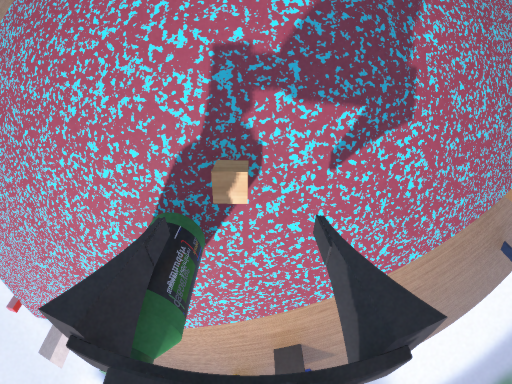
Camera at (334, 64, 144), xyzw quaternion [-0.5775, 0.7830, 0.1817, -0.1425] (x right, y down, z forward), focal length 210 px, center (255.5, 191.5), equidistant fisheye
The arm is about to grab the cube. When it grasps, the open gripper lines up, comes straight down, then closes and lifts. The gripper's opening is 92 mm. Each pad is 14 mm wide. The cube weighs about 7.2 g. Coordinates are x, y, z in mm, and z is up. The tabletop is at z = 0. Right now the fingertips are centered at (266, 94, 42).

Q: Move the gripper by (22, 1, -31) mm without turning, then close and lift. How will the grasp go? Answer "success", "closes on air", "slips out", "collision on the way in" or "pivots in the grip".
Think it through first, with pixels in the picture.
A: Open fingertips: (168, 177) and (297, 173)
Their height above the table: 10 mm
Way in: clear.
The fingers overlap it by 13 mm from their tips.
Width at the pads: 22 mm
Once gripped, the pads press on it head-on.
Weight: about 7.2 g
Center of mass: (231, 181), 5 mm horizontally from the middle of where it's gripped
The pads can hold that.
Answer: success

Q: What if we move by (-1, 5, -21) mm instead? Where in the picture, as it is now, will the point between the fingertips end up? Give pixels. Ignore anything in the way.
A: (235, 211)

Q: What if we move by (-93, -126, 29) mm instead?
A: (421, 287)

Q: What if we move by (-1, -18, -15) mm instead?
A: (267, 207)

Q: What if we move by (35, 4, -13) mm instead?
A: (215, 168)

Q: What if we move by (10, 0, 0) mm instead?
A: (233, 212)

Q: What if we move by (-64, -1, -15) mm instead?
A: (267, 273)
